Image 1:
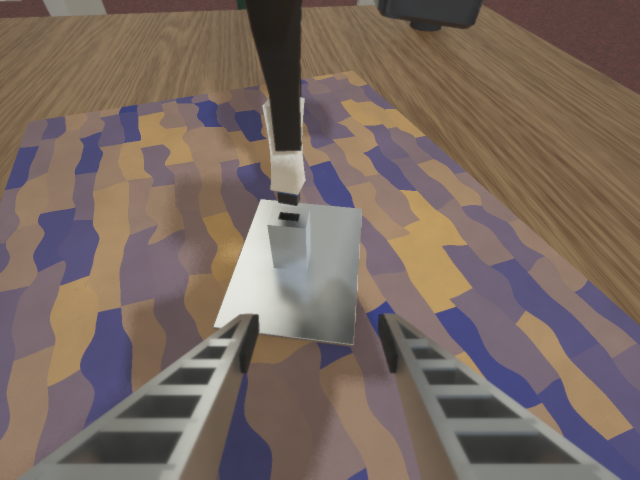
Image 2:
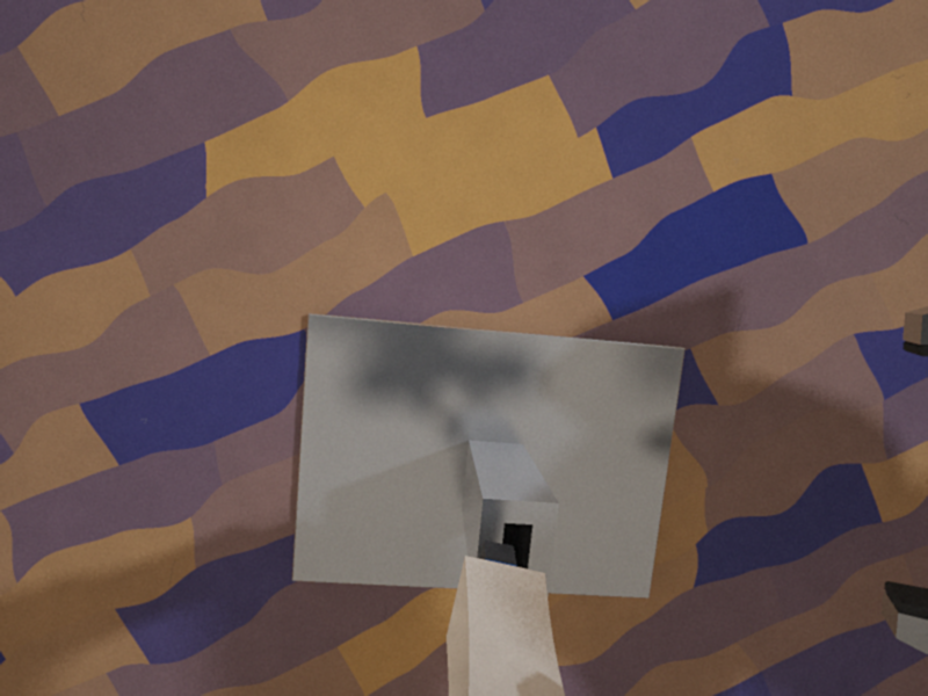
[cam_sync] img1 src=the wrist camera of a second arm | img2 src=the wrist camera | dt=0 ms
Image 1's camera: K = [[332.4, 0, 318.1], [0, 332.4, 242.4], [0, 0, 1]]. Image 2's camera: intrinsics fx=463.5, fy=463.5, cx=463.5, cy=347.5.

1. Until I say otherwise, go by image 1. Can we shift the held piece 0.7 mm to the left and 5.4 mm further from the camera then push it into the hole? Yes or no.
No. That move goes the wrong way. Tilt the held piece's rear end 5 degrees nearer to the camera, pivoting on its tip. Roll it 7 degrees anticlockwise, as seen from its rear end. Shift the held piece 0.7 mm to the left and 5.4 mm nearer to the camera. Then guide it straight in.
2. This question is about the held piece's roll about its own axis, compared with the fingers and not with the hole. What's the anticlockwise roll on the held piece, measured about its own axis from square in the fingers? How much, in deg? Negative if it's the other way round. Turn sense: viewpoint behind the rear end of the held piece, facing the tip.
-16
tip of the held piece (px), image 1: (289, 201)
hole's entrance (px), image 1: (289, 216)
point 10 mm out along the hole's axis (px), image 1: (287, 202)
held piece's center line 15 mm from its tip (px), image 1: (288, 177)
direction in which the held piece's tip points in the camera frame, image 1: [-0.02, 0.72, 0.69]
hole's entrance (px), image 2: (515, 550)
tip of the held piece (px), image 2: (492, 568)
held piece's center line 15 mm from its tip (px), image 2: (496, 623)
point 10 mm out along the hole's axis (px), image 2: (525, 580)
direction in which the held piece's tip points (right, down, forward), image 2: [0.02, -0.10, 0.99]
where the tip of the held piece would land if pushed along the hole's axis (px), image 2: (488, 551)
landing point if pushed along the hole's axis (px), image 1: (289, 209)
